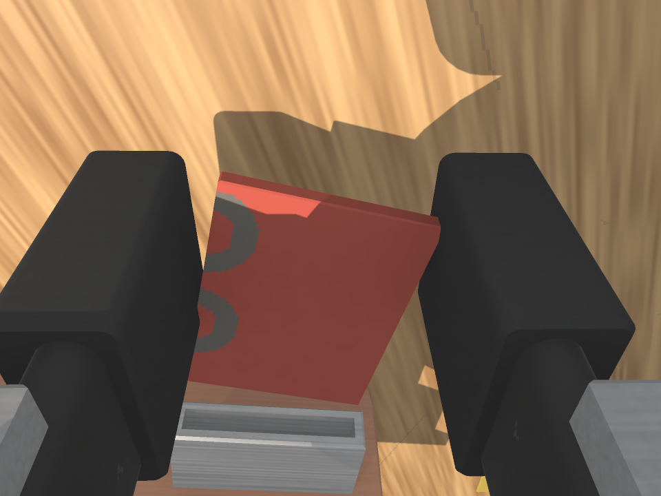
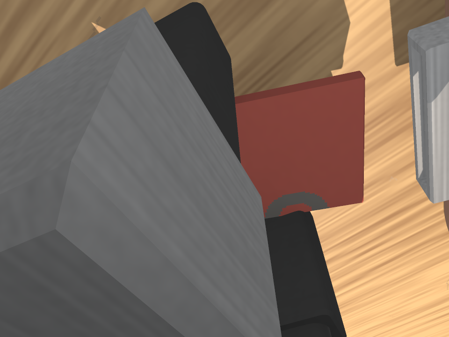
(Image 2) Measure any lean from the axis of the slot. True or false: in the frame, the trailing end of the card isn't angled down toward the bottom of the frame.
True

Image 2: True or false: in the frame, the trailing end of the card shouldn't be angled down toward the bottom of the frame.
False

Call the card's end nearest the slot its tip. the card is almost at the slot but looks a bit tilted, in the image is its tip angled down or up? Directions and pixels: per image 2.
its tip is angled down.

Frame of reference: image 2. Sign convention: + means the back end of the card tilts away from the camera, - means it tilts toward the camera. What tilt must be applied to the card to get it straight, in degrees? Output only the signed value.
+5

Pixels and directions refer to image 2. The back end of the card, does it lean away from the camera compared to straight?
No
